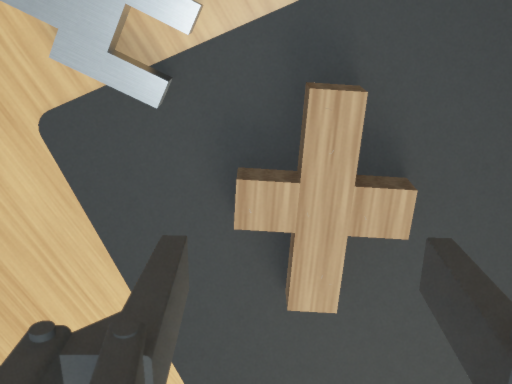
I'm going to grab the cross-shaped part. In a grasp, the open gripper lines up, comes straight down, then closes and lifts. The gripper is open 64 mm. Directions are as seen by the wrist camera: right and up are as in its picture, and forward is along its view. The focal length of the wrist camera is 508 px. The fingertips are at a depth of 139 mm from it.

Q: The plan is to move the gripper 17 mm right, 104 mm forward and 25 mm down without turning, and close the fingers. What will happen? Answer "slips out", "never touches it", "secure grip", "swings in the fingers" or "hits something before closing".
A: secure grip

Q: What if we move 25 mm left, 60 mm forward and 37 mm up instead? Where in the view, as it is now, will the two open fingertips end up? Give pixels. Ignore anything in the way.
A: (145, 147) and (309, 149)
